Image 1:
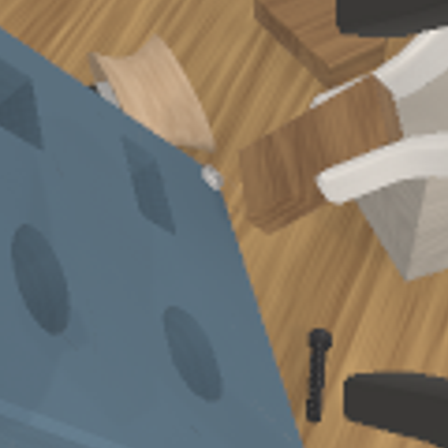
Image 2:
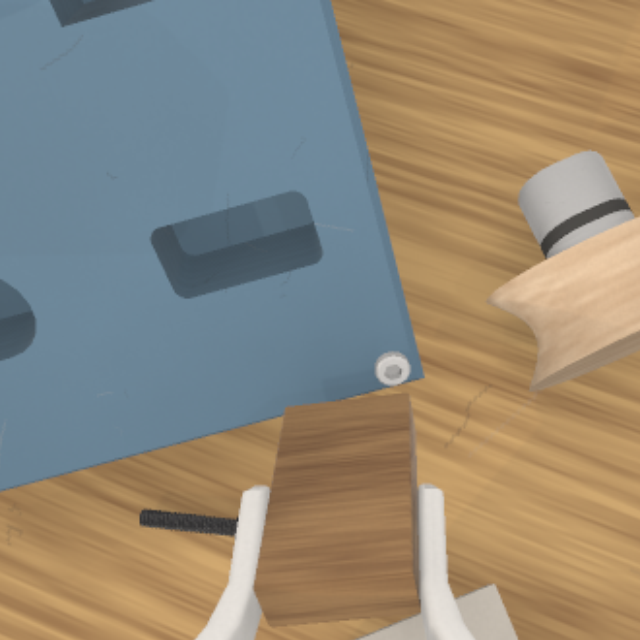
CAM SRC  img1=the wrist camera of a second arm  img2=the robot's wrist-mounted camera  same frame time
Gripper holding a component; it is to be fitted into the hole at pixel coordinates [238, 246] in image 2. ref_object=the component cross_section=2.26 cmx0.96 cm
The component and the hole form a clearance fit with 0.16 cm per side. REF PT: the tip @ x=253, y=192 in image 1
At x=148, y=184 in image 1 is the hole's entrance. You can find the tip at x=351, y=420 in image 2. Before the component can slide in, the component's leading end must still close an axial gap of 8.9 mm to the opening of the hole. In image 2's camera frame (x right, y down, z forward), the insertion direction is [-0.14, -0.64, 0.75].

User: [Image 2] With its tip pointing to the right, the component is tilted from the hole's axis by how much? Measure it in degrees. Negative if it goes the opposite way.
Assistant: 8
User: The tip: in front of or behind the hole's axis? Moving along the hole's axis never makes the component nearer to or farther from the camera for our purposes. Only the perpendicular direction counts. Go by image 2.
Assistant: behind
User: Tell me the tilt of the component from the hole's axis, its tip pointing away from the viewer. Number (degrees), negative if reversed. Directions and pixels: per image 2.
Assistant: -2
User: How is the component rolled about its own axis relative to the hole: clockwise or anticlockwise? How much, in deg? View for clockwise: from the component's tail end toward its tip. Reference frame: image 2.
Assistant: 4° clockwise
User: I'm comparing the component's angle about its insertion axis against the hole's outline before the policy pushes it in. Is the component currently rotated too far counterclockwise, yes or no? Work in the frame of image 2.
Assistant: No.
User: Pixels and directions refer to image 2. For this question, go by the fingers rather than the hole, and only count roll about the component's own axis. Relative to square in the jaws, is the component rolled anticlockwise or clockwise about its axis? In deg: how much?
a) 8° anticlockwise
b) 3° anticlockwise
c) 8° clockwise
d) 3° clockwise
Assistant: a
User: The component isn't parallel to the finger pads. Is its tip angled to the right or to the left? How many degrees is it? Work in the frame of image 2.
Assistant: 0°
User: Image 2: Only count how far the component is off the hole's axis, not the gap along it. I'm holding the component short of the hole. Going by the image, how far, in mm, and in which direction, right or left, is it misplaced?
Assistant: 17.0 mm, right
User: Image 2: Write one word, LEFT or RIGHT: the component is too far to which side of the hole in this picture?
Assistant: RIGHT
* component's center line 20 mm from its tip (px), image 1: x=318, y=156
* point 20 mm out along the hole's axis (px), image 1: x=214, y=134
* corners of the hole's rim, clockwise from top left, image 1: x=120, y=132, x=155, y=156, x=177, y=237, x=140, y=215
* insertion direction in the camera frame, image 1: [-0.76, 0.55, 0.34]
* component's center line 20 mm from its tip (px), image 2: x=345, y=497
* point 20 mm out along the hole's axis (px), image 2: x=235, y=306
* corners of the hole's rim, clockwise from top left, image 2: x=145, y=231, x=303, y=187, x=326, y=261, x=178, y=301
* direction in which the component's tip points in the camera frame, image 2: [-0.01, -0.67, 0.74]
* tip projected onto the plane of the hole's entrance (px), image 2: x=347, y=392
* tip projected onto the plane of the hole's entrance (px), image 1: x=226, y=211
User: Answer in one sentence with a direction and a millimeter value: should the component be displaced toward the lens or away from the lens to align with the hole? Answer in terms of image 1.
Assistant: It should be displaced 30.2 mm toward the lens.
